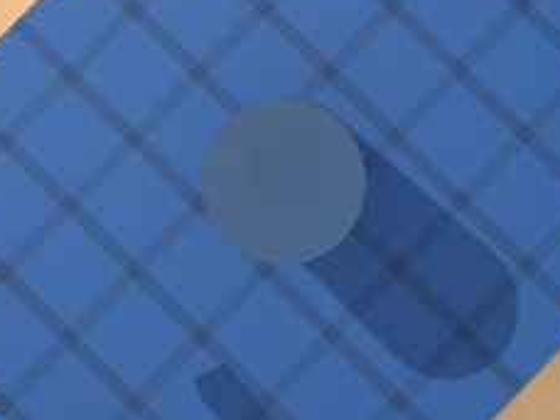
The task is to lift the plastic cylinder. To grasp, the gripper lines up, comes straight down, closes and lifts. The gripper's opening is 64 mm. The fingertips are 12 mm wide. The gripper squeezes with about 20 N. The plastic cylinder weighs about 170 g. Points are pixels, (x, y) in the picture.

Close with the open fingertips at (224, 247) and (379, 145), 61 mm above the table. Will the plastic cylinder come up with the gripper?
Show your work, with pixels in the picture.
Way in: clear.
The fingers overlap it by 26 mm from their tips.
Width at the pads: 51 mm
Once gripped, the pads press on it about 10° from head-on.
Weight: about 170 g
Center of mass: (287, 170), 9 mm horizontally from the middle of where it's gripped
The pads can hold that.
Answer: Yes
